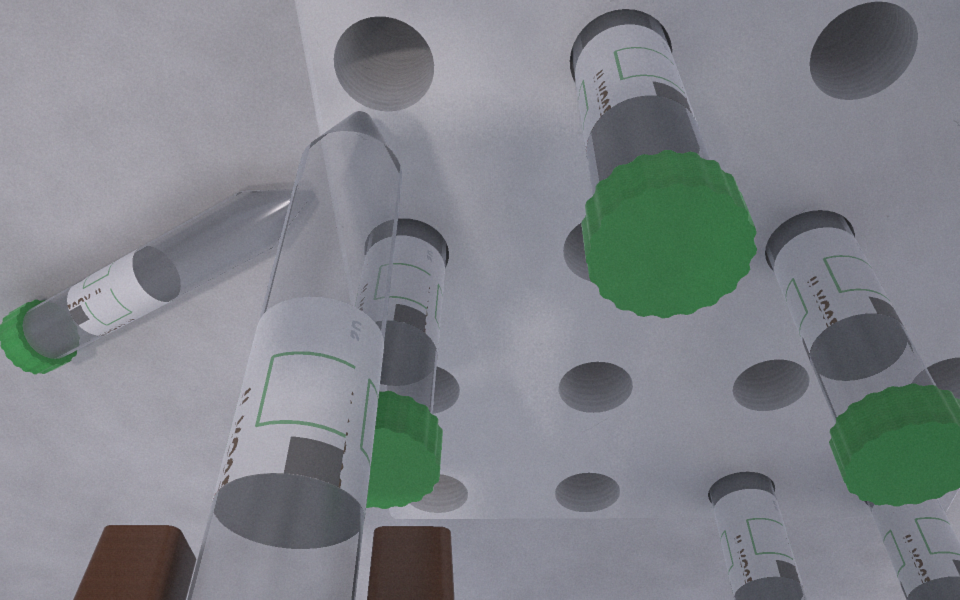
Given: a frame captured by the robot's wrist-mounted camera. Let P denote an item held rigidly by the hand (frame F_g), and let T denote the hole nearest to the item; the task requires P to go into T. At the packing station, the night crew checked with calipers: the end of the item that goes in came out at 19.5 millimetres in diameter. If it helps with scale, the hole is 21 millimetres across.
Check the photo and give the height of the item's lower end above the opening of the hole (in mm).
10.2 mm

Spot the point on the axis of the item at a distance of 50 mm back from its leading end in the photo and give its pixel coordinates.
[328, 296]

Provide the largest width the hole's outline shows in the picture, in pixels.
103 px

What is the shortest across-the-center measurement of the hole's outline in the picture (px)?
92 px

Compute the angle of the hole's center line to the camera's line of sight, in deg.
26°

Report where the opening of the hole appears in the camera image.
[384, 65]

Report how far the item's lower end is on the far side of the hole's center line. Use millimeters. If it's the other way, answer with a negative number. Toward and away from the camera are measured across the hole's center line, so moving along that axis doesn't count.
8.4

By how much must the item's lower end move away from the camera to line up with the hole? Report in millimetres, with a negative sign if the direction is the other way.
-8.4

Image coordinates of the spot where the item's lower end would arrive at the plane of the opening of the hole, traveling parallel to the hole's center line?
[366, 98]

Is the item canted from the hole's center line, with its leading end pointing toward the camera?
Yes

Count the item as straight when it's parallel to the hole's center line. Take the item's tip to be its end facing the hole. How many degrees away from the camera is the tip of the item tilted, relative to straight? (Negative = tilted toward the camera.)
-5°

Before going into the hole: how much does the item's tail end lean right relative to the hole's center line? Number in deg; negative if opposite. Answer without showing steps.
3

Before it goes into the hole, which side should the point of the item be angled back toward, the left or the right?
It should be angled back toward the right.

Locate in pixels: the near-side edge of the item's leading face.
[363, 111]

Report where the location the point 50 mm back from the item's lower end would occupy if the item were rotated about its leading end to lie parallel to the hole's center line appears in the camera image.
[319, 273]
